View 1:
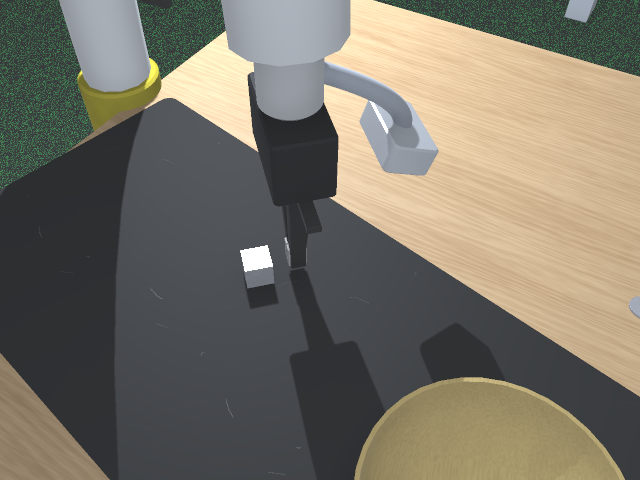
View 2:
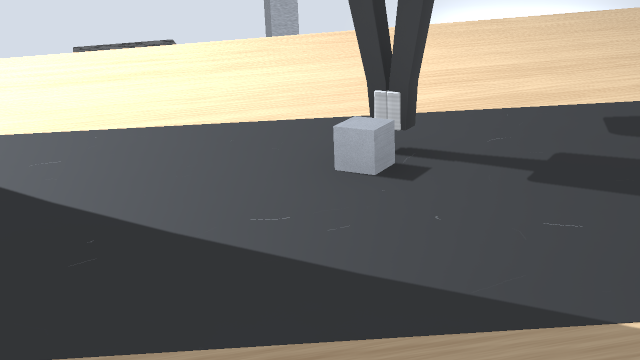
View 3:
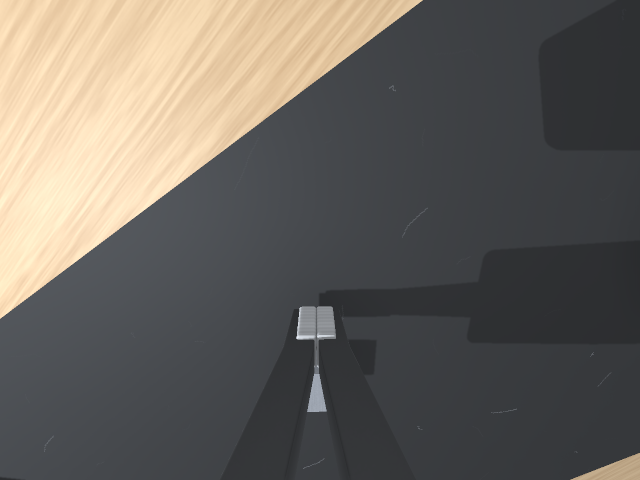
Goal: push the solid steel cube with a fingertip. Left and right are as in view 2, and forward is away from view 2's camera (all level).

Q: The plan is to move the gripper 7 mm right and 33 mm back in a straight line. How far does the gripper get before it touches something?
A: About 20 mm
